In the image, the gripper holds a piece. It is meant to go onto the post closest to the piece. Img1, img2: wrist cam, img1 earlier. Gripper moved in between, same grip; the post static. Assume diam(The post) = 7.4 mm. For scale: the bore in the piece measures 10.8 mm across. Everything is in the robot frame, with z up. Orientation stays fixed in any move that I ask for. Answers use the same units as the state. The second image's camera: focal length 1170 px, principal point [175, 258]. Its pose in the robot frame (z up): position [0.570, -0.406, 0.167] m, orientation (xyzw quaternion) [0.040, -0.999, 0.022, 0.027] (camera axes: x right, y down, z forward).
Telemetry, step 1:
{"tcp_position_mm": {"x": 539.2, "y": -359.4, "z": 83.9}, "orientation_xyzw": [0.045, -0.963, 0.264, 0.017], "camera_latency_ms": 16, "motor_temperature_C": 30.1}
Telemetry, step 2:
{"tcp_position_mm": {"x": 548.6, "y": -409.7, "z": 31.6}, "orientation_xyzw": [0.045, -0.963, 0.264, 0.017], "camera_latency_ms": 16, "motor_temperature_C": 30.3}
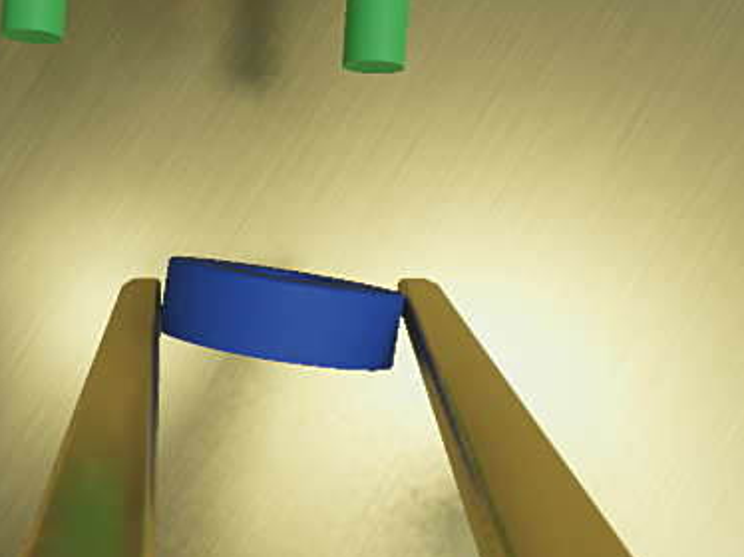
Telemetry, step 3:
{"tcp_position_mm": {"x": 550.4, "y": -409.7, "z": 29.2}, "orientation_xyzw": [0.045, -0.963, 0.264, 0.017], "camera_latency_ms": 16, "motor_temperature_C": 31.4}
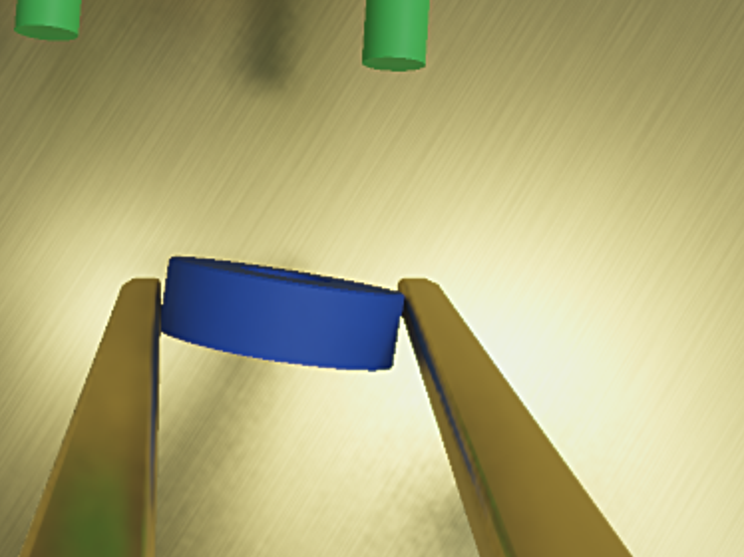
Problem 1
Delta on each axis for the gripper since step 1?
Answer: {"x": 11.2, "y": -50.3, "z": -54.7}
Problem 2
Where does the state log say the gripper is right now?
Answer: {"x": 550.4, "y": -409.7, "z": 29.2}
